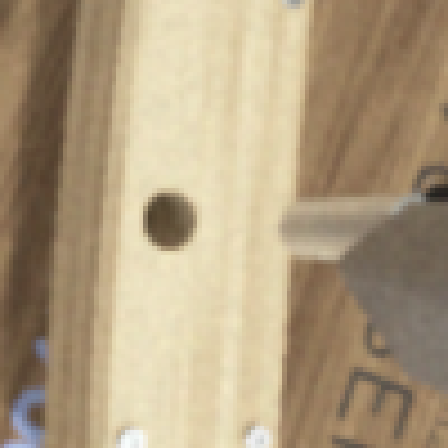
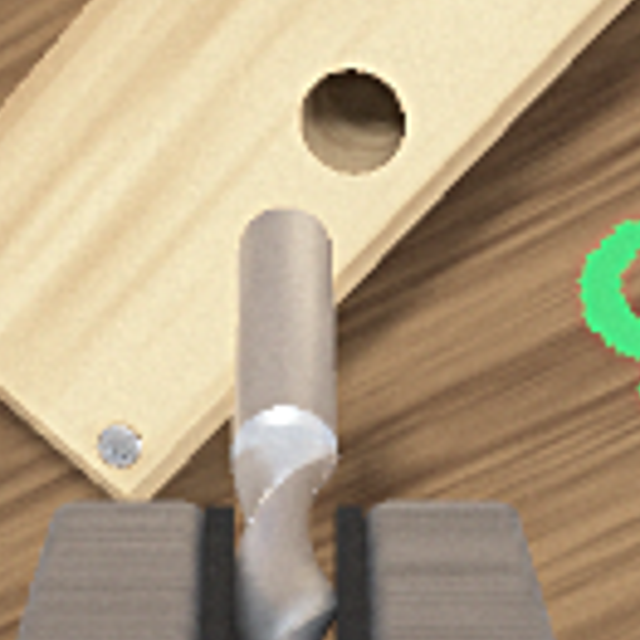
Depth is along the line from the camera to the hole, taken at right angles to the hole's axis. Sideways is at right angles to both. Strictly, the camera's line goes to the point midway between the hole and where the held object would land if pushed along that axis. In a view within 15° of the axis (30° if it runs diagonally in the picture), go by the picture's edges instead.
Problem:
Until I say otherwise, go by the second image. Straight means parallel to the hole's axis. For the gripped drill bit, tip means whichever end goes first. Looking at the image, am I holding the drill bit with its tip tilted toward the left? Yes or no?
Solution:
Yes

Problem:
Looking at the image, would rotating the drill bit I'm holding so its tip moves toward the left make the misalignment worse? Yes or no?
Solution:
Yes

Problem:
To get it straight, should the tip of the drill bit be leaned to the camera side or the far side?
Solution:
Lean it 3° to the far side.
